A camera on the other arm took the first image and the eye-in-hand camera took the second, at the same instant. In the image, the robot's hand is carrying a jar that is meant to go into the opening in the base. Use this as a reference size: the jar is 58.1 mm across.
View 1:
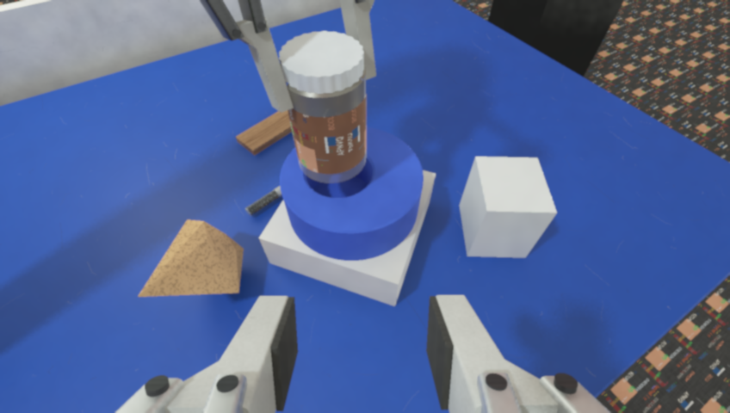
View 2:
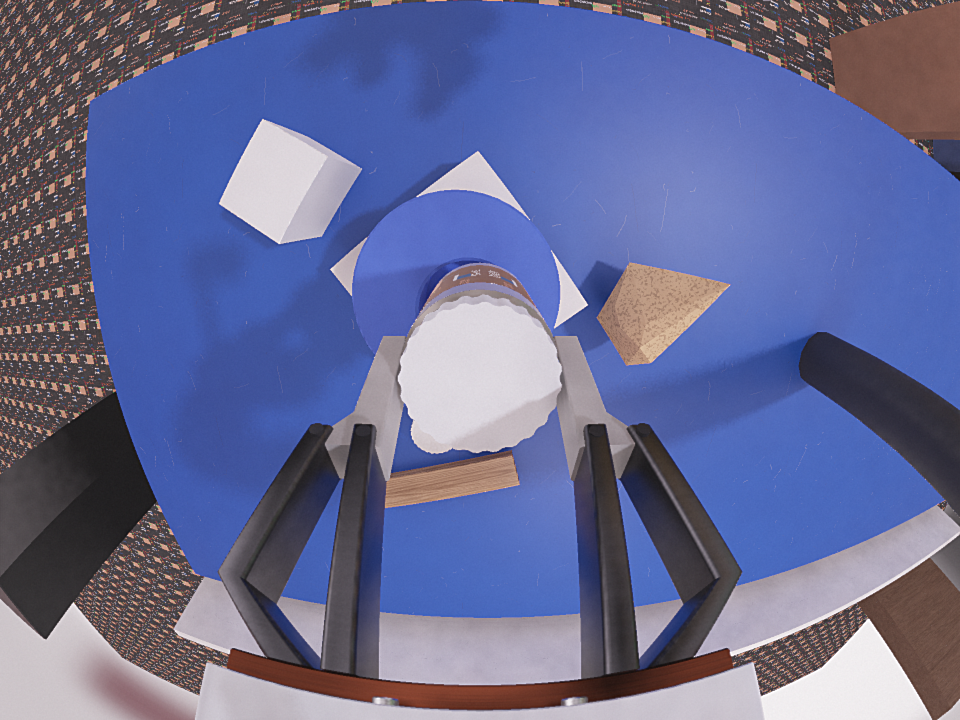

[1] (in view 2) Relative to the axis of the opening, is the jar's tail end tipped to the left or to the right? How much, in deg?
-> 0 degrees

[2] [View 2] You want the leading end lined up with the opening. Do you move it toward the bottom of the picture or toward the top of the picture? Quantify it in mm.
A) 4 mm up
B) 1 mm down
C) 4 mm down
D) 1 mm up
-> C

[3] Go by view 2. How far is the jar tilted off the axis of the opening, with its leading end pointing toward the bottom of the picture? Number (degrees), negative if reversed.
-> 0
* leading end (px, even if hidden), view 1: x=332, y=159
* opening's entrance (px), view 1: x=339, y=170
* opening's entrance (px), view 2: x=468, y=310
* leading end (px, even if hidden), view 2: x=479, y=313
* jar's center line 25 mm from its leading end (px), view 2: x=479, y=324
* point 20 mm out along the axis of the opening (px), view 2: x=467, y=318
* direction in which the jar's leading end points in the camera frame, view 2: [0.00, -0.35, 0.94]
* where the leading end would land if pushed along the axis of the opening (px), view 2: x=479, y=305
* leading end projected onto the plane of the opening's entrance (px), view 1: x=334, y=175

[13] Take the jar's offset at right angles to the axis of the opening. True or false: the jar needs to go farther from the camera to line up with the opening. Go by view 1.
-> True
